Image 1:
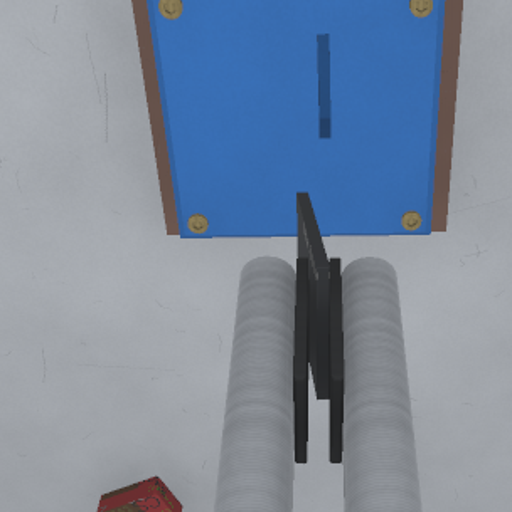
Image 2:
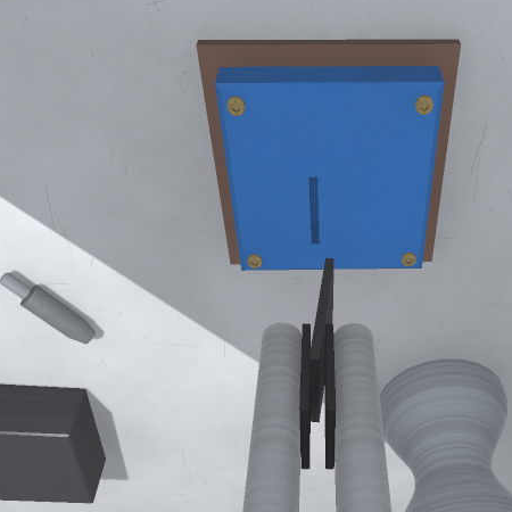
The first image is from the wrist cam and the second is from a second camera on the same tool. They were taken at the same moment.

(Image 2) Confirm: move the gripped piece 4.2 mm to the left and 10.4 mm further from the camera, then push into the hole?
No. Swing the gripped piece's tail end 6.8 degrees to the right and 6.0 degrees nearer to the camera, pivoting on its leading end. Then make that move, and push it straight in.
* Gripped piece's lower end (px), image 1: [303, 252]
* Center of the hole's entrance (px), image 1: [324, 88]
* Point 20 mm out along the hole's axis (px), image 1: [324, 121]
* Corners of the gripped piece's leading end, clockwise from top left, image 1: [296, 192], [307, 191], [309, 308], [298, 309]
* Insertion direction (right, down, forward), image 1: [-0.03, -0.62, 0.79]
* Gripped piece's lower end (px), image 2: [329, 294]
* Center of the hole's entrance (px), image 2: [314, 212]
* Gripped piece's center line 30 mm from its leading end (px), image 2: [315, 385]
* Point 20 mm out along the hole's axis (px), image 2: [314, 246]
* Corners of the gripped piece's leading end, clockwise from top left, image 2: [325, 257], [334, 258], [332, 326], [325, 326]
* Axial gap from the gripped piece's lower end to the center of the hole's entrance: 57.4 mm
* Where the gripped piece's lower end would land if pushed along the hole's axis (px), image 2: [326, 182]
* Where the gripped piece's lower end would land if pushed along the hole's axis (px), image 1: [307, 131]
